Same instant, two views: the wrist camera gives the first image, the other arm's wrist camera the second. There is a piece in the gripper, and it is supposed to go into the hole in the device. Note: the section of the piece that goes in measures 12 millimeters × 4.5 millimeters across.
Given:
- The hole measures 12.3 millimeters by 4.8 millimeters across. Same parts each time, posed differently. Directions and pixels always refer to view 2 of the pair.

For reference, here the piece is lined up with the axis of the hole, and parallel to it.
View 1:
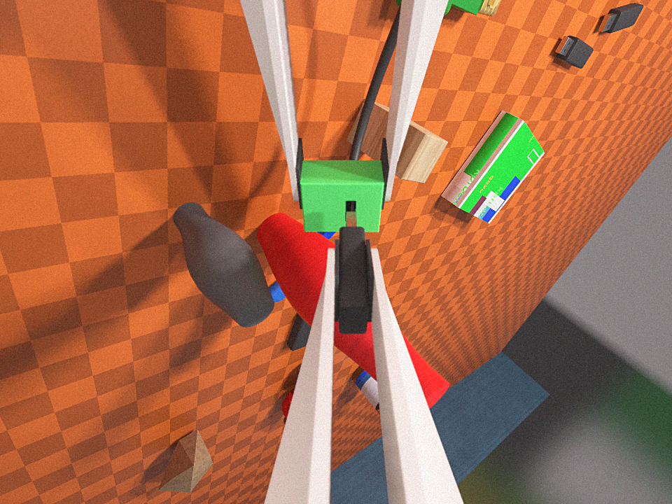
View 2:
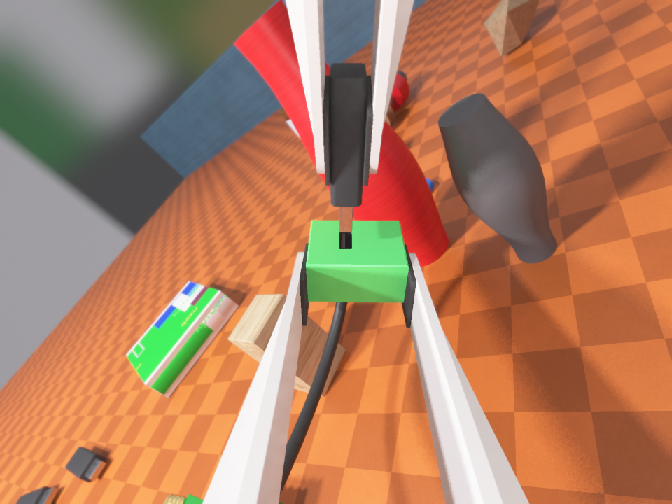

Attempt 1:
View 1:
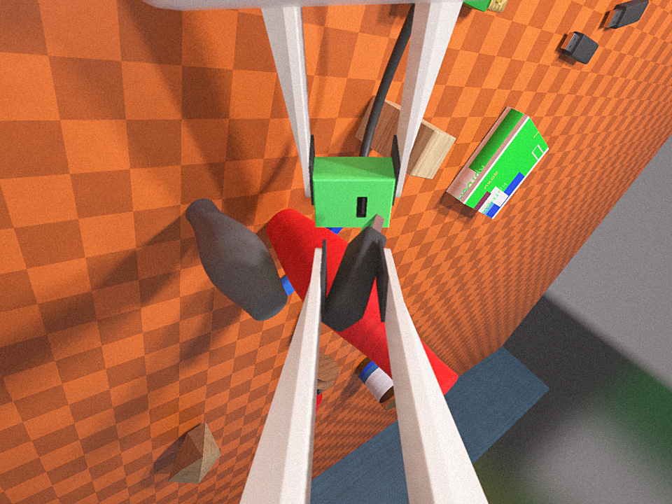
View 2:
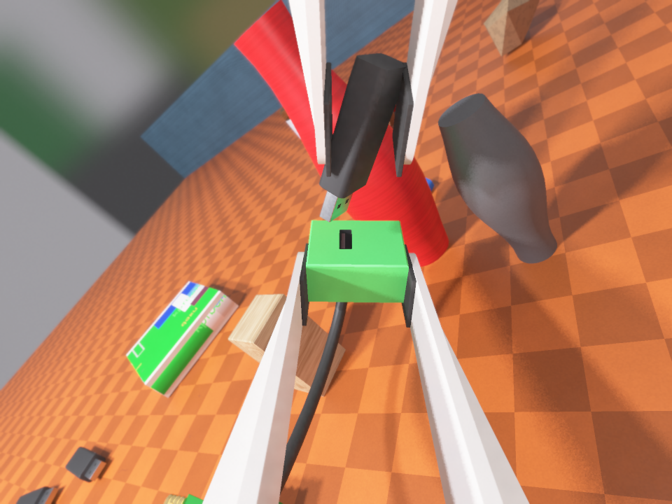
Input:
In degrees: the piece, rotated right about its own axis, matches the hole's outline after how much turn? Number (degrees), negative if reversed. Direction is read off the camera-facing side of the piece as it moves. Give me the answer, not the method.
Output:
32

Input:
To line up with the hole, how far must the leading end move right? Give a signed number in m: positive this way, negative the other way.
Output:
0.004

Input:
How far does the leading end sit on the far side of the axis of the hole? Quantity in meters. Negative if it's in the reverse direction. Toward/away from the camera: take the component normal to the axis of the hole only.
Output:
-0.001
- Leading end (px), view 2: (333, 213)
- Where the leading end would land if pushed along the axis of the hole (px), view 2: (333, 240)

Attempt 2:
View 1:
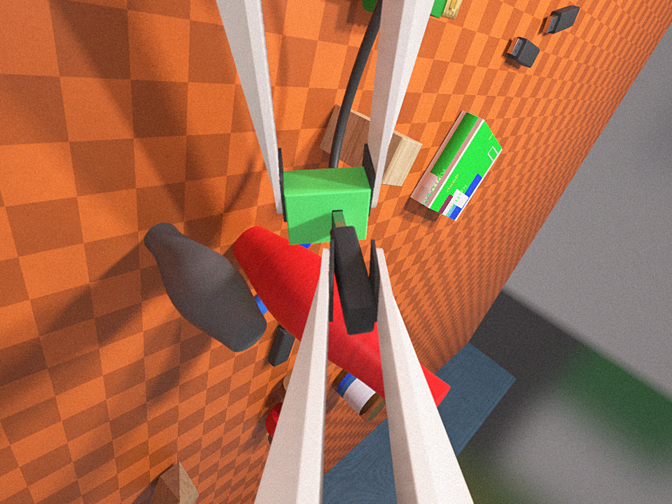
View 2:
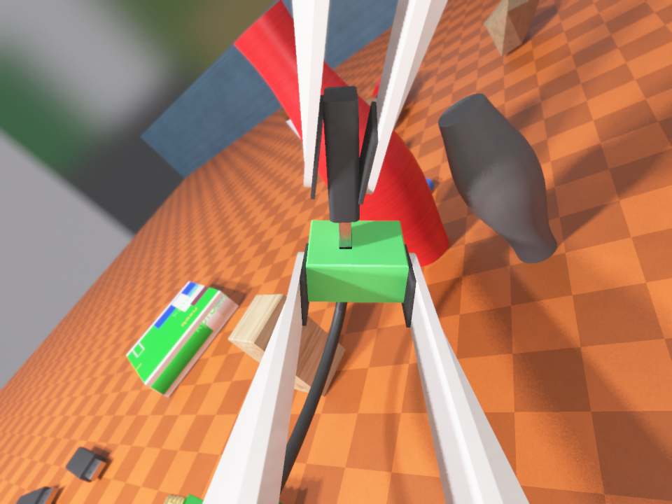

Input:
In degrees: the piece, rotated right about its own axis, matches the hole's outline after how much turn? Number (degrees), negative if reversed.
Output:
-1

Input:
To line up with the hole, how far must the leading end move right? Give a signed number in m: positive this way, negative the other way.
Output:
0.000

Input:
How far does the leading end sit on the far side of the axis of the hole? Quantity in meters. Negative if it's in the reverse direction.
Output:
0.000
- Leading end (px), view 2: (345, 238)
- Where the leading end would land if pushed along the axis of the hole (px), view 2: (345, 239)

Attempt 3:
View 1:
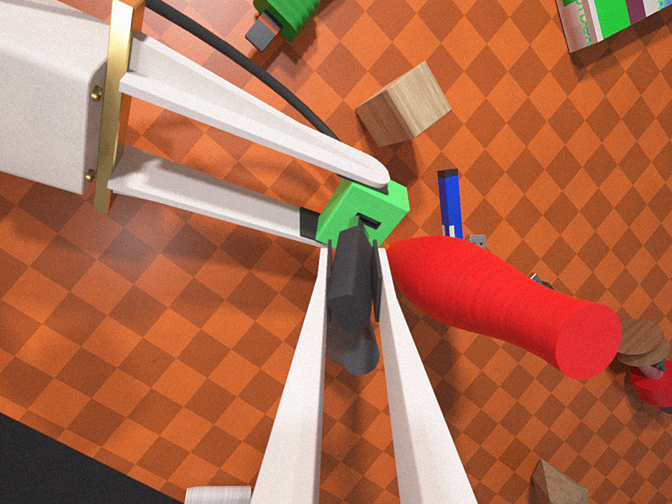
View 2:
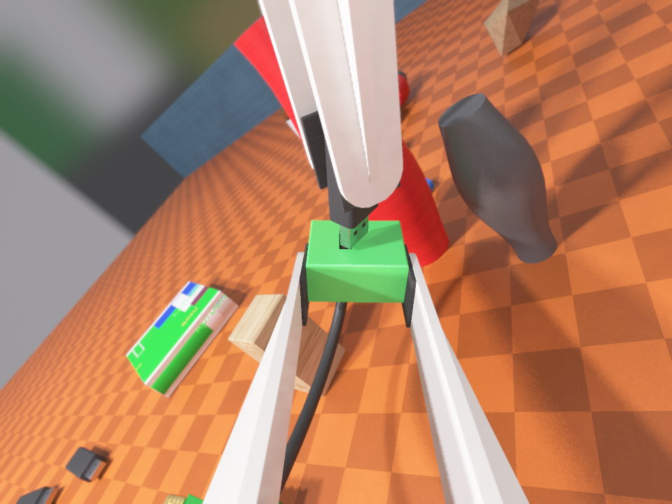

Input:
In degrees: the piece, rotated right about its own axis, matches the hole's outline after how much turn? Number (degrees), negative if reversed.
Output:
36

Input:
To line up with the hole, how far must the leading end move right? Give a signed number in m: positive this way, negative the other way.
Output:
-0.003

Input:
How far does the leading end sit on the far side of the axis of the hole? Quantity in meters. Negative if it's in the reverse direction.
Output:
-0.002
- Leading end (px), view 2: (354, 238)
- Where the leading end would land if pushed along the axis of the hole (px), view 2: (354, 242)

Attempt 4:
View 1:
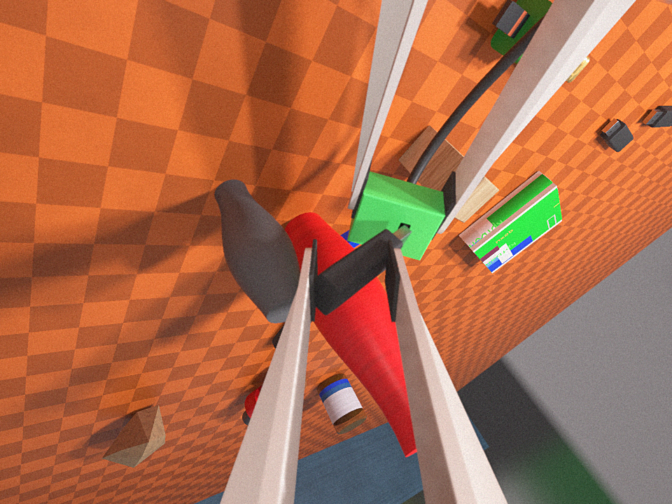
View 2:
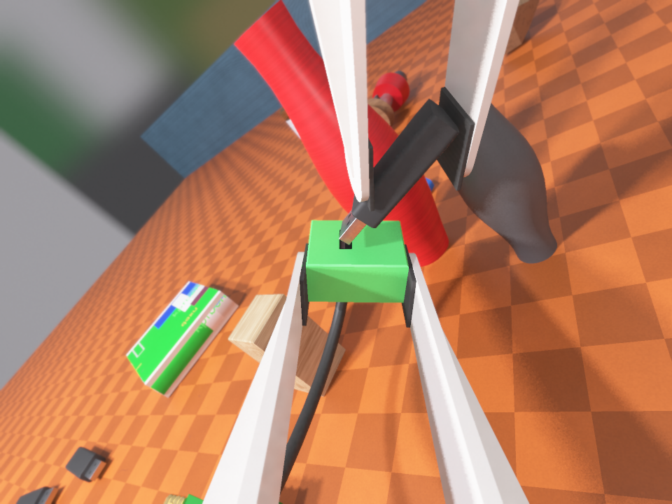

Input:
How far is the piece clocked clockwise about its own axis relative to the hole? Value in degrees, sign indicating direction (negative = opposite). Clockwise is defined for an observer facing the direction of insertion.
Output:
6

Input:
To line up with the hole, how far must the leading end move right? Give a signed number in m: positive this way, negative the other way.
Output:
0.000

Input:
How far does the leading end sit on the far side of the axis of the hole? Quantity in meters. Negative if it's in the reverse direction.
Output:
-0.002
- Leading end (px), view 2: (345, 233)
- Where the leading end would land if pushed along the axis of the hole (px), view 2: (345, 241)

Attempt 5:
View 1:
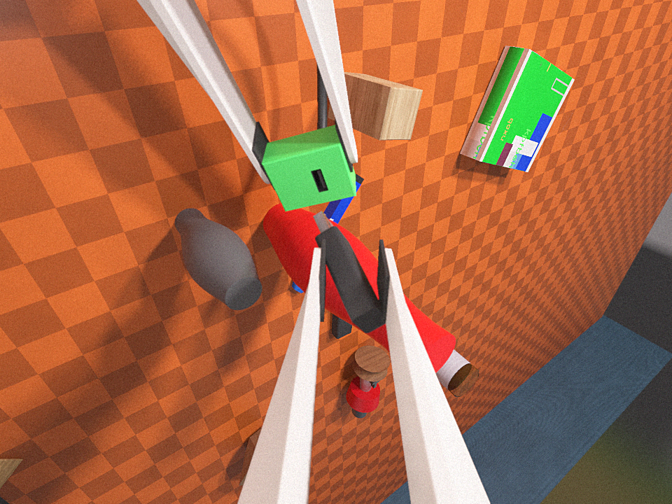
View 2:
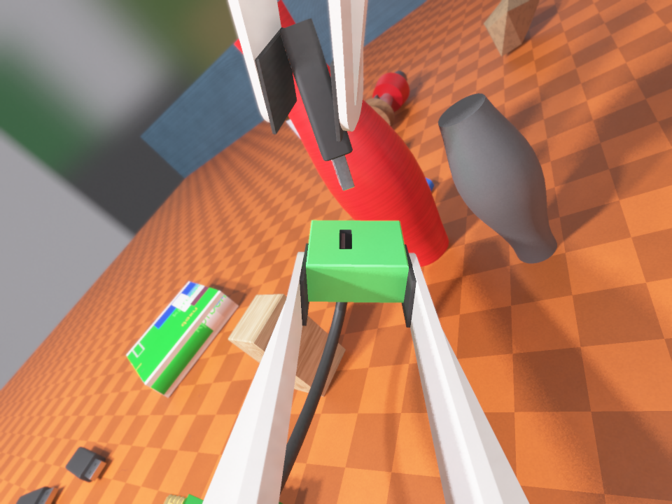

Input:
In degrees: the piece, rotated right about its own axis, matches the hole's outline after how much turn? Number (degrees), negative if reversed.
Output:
-10

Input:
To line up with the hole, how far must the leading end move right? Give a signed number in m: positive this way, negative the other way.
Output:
0.000

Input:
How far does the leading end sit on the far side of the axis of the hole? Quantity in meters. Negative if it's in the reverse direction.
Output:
0.008
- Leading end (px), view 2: (346, 184)
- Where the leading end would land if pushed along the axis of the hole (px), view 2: (346, 227)
